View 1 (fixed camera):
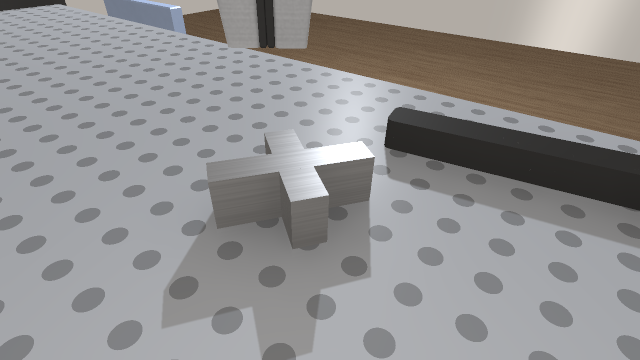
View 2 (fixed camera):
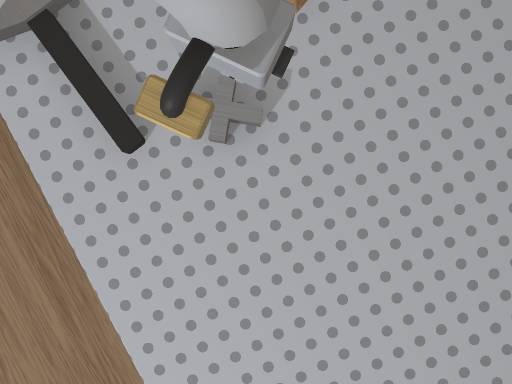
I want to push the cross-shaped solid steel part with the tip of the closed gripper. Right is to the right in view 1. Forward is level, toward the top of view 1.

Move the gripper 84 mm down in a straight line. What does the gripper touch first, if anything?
The cross-shaped solid steel part
